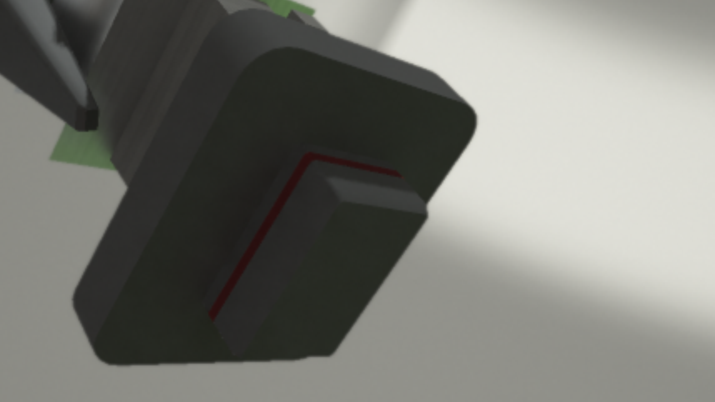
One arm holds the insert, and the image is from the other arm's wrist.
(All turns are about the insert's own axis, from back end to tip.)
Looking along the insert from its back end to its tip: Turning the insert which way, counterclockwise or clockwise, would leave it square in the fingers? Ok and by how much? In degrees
Clockwise, 18°
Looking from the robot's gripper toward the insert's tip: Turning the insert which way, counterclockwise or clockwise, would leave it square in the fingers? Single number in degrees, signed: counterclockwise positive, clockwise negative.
-18
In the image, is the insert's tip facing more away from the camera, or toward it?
Toward
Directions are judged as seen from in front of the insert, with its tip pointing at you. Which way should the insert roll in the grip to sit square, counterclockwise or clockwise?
Counterclockwise
